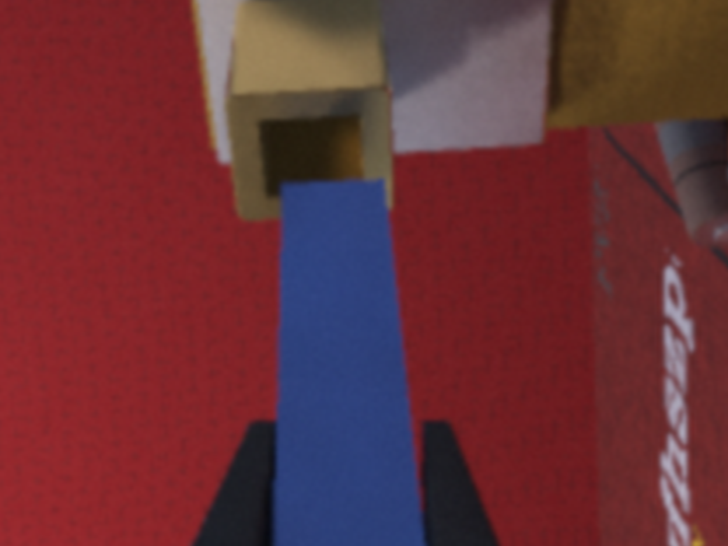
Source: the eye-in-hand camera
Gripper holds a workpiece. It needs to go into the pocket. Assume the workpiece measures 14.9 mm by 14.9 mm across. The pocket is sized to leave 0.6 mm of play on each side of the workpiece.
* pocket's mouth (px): [312, 157]
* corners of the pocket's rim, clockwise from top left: [257, 120], [361, 113], [364, 192], [265, 198]
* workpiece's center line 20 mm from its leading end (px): [339, 323]
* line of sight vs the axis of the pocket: 41°
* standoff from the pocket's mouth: 11.6 mm
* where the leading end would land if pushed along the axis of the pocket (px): [333, 164]
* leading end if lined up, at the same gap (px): [312, 208]
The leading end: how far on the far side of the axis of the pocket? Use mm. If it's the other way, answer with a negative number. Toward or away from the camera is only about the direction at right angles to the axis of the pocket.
1.6
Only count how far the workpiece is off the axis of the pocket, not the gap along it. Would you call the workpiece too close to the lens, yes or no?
No
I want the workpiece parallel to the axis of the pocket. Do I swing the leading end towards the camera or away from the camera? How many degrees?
0°
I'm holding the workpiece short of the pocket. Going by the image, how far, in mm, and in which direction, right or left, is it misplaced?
3.3 mm, right
